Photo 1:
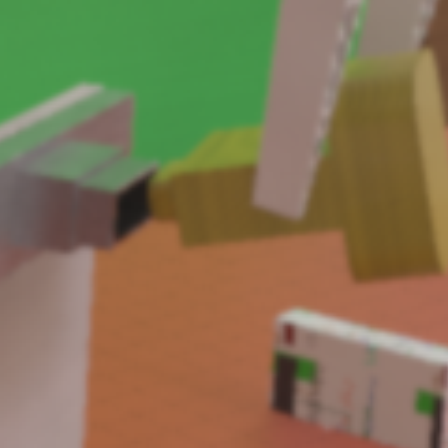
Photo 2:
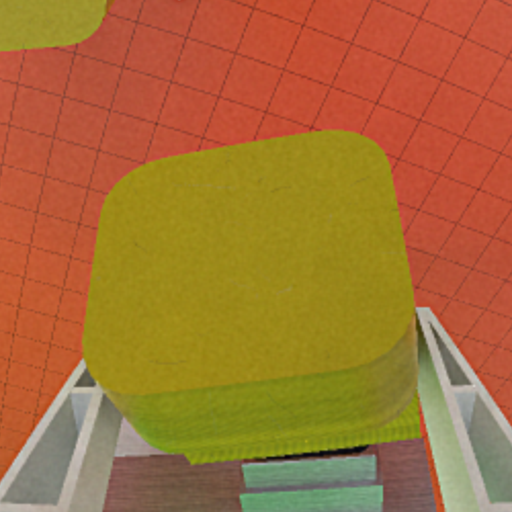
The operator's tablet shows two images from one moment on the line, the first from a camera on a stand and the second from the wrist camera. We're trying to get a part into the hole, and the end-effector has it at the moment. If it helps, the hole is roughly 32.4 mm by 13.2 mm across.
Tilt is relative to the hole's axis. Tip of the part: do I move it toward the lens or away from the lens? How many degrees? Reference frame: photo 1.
Away from the lens, 3°
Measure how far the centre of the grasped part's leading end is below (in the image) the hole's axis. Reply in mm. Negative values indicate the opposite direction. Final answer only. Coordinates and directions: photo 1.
-4.9
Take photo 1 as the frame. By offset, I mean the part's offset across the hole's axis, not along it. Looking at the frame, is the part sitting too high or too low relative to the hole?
Too high
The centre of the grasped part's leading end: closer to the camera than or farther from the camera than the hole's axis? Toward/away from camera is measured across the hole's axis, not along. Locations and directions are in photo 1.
Closer
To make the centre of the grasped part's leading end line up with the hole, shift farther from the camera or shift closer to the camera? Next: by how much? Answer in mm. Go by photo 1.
1.8 mm farther
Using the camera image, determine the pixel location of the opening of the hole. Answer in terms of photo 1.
(135, 205)
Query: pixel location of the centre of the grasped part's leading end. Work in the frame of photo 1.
(163, 191)
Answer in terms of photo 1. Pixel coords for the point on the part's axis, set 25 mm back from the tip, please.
(249, 181)
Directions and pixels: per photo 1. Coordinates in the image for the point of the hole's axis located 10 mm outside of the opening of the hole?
(169, 210)
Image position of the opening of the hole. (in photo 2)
(307, 436)
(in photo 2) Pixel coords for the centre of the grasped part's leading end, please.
(308, 432)
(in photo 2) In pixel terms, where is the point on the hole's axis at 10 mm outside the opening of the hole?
(305, 412)
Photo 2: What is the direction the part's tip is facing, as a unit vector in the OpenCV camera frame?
[0.18, 0.55, 0.82]
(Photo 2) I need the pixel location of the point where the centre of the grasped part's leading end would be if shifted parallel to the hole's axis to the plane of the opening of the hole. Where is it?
(309, 450)
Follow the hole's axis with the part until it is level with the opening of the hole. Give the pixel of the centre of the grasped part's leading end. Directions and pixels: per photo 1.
(136, 188)
